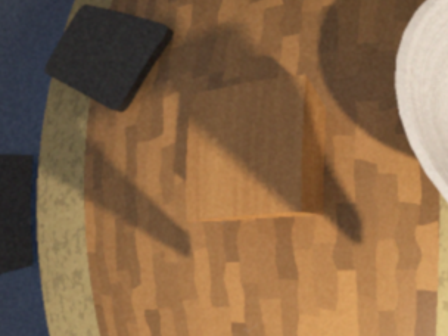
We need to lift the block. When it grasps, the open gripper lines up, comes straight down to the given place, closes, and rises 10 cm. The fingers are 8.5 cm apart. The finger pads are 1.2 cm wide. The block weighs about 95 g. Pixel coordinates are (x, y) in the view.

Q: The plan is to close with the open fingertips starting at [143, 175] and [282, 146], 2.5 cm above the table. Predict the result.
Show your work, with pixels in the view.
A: Way in: a finger hits the block at [269, 124].
Answer: A finger hits the block on the way in.
